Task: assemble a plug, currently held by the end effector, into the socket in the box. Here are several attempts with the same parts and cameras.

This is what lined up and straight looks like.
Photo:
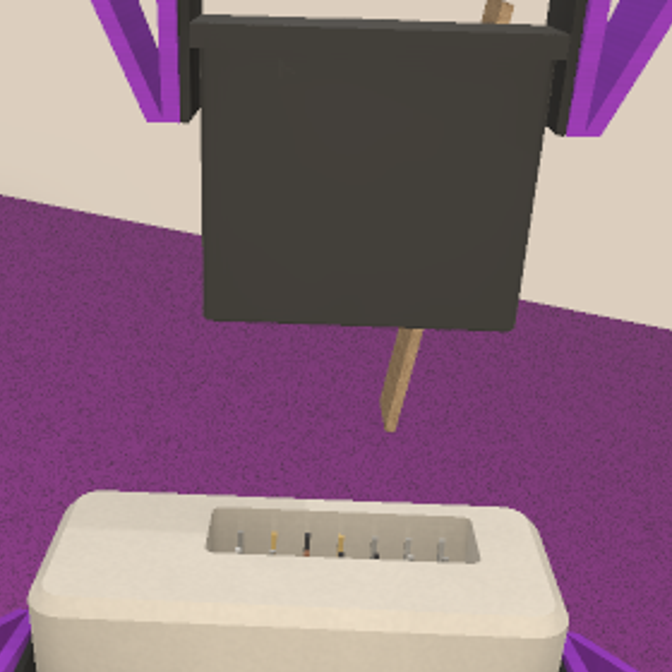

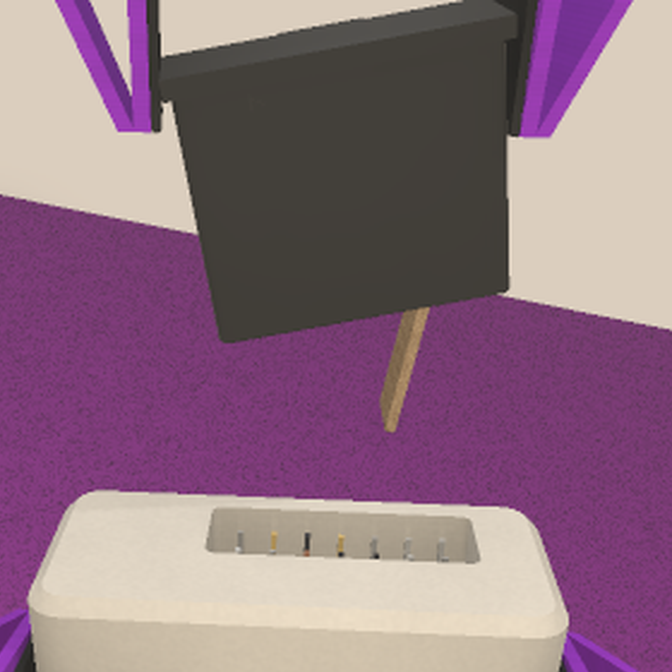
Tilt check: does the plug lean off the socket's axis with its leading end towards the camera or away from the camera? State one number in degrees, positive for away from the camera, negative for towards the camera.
+6

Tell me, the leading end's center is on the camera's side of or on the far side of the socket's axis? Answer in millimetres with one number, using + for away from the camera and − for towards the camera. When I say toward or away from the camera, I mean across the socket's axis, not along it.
+6.5

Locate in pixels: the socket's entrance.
[342, 534]

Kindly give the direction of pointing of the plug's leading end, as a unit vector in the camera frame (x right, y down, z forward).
[0.15, 0.79, 0.60]

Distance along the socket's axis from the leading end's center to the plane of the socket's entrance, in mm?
27.0 mm

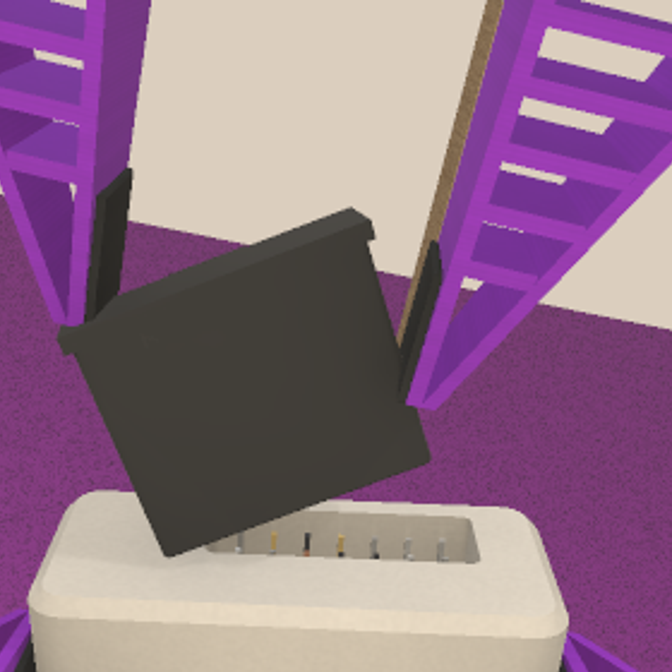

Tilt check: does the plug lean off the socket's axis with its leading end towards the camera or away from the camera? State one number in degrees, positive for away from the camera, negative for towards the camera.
-3

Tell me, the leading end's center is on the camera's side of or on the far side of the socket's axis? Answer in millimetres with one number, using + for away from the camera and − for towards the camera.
-2.0

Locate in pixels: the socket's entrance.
[342, 534]

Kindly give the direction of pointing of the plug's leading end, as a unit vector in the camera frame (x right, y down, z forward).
[0.33, 0.84, 0.43]

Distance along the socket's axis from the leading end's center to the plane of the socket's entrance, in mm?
6.2 mm

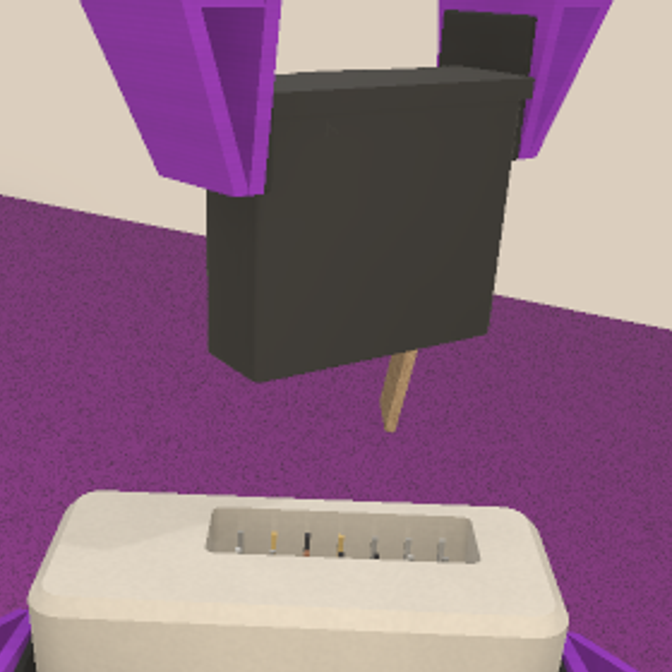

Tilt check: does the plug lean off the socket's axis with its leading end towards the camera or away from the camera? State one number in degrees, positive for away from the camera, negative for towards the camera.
0

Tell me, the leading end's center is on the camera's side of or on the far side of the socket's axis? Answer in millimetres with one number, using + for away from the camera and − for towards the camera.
+3.8

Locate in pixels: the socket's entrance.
[342, 534]

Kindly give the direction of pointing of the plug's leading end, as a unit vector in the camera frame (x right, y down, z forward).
[-0.03, 0.85, 0.53]

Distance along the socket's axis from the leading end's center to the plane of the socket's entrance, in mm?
22.9 mm

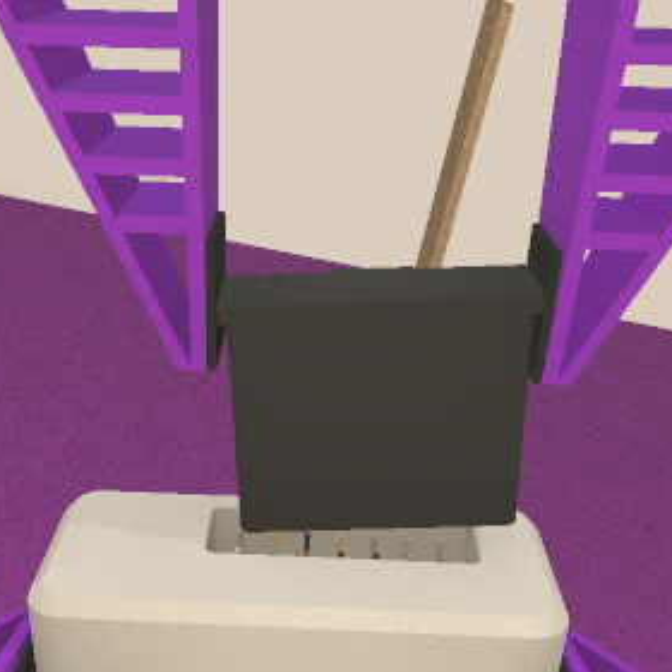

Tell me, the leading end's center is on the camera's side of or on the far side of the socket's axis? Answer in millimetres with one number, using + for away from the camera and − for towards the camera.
+1.8

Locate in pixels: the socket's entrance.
[342, 534]

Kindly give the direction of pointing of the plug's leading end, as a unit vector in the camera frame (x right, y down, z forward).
[0.04, 0.85, 0.52]

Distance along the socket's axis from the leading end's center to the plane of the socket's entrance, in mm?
3.0 mm

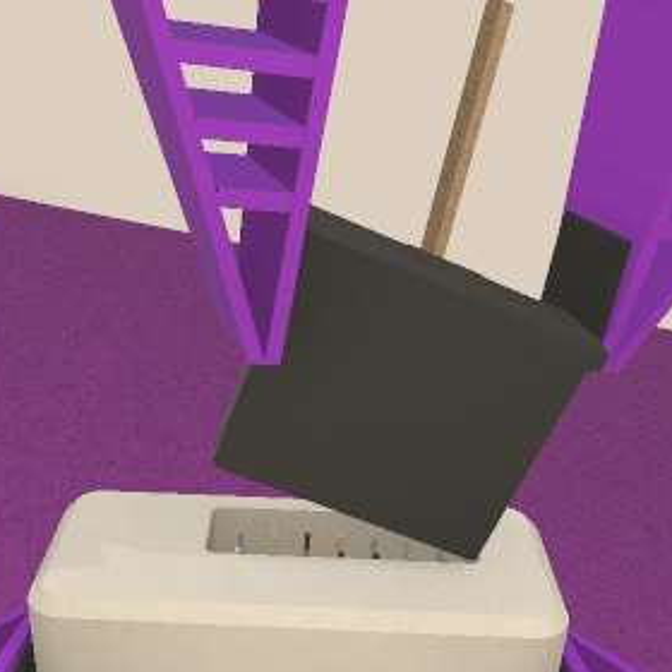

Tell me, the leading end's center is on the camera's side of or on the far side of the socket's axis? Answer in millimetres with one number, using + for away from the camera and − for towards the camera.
-2.5

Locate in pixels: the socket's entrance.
[342, 534]

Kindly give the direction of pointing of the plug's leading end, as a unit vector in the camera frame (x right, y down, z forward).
[-0.37, 0.79, 0.49]

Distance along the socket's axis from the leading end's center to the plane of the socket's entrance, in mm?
6.9 mm
